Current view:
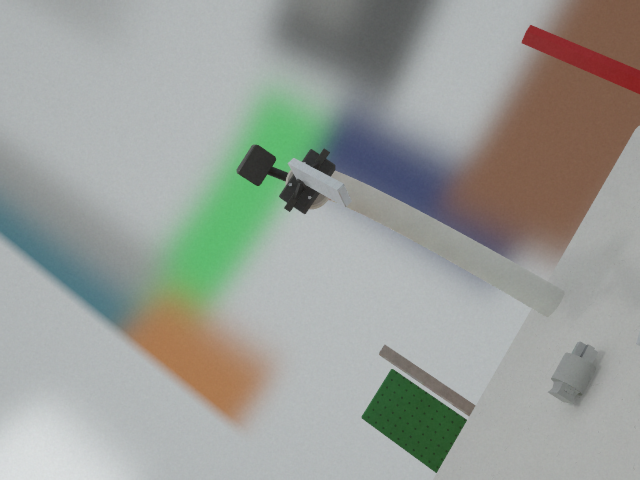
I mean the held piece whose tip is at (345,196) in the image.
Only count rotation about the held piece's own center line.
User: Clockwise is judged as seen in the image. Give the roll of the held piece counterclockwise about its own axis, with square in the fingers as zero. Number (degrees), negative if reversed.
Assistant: -18.1
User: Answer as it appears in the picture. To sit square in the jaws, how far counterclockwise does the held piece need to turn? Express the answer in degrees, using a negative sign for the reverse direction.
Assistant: +18.1
